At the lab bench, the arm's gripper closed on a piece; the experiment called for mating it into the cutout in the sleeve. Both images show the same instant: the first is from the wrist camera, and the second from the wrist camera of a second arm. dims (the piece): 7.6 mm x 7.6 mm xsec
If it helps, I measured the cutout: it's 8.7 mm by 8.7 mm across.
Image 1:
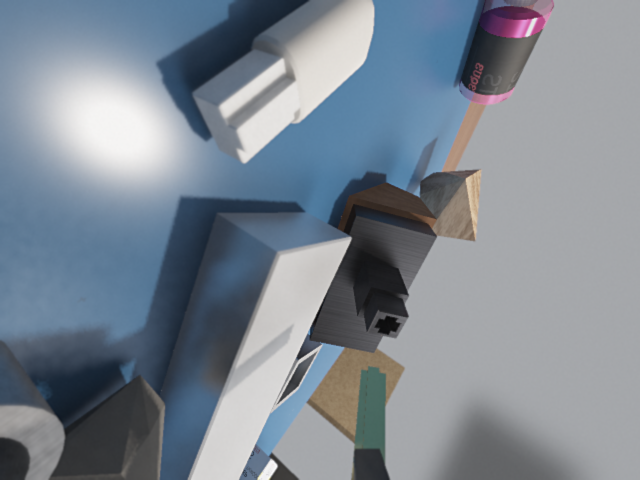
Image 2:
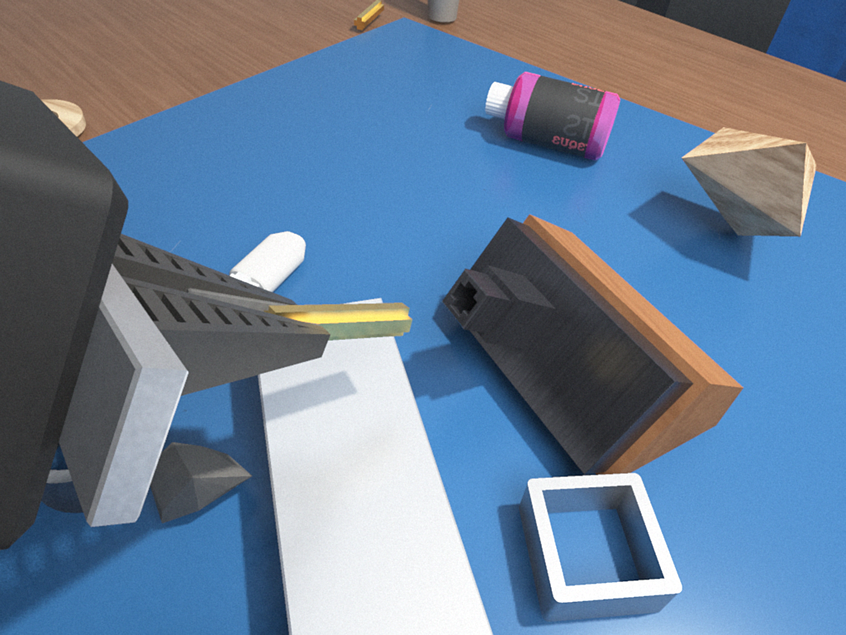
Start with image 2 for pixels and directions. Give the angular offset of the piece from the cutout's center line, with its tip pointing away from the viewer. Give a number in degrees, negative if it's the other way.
-6
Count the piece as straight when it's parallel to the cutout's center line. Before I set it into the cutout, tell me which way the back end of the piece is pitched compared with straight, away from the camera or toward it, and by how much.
Away from the camera by 6°
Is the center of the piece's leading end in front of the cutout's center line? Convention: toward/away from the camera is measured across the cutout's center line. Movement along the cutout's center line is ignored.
no
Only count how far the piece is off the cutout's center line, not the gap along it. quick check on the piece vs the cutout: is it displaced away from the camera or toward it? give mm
away from the camera, 1 mm
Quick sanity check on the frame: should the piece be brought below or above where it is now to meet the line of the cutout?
Above
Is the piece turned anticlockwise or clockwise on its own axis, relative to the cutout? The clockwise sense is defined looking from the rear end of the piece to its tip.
anticlockwise
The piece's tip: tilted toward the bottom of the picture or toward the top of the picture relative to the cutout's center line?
up
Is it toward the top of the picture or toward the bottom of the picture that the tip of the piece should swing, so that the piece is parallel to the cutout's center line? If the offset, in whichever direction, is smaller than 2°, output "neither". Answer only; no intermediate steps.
down
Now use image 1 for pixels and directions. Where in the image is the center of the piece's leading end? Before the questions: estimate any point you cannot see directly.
(372, 375)
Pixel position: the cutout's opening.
(387, 325)
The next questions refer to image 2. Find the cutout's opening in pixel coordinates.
(463, 298)
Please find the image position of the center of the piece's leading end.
(402, 319)
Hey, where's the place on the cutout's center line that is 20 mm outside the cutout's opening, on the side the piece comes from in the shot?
(412, 286)
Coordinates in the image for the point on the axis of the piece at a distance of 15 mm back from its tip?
(351, 321)
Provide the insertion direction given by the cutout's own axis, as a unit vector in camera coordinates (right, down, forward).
[0.69, 0.12, 0.72]
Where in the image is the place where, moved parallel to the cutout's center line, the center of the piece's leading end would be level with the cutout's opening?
(454, 327)
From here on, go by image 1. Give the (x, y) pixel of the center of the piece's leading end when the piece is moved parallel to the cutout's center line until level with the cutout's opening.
(364, 327)
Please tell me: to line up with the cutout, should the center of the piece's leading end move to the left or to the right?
right
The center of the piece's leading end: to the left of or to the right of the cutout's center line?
left
